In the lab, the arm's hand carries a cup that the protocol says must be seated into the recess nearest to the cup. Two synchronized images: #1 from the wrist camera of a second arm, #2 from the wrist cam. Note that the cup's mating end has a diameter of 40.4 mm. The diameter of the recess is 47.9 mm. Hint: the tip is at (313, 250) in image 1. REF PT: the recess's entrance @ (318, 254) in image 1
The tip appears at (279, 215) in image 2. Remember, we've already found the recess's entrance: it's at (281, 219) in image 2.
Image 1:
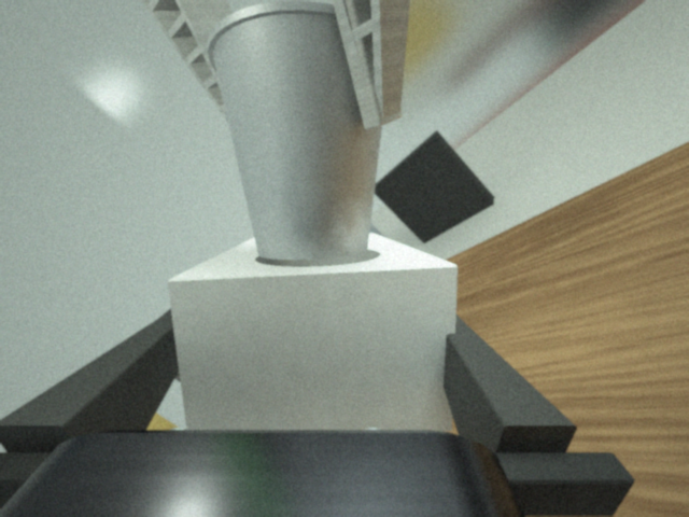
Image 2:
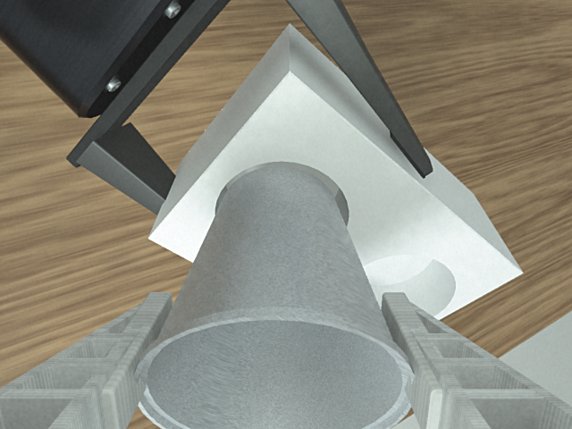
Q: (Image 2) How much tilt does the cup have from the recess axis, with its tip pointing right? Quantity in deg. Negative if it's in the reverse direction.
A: 0
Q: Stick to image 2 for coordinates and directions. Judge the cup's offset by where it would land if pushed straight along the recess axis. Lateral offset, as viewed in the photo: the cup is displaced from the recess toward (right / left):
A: Left
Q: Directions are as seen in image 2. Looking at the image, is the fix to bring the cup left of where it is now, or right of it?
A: The fix is to bring it right.
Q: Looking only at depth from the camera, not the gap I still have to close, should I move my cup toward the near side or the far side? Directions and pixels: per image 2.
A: Toward the far side.
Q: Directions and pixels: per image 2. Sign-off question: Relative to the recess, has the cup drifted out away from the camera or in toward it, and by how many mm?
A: In toward the camera, 3.3 mm
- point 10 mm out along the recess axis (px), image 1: (317, 229)
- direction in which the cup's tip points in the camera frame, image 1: [0.03, 0.99, 0.16]
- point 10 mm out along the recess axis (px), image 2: (281, 237)
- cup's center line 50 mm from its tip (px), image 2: (276, 341)
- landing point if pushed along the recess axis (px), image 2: (279, 211)
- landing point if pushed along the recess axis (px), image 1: (314, 256)
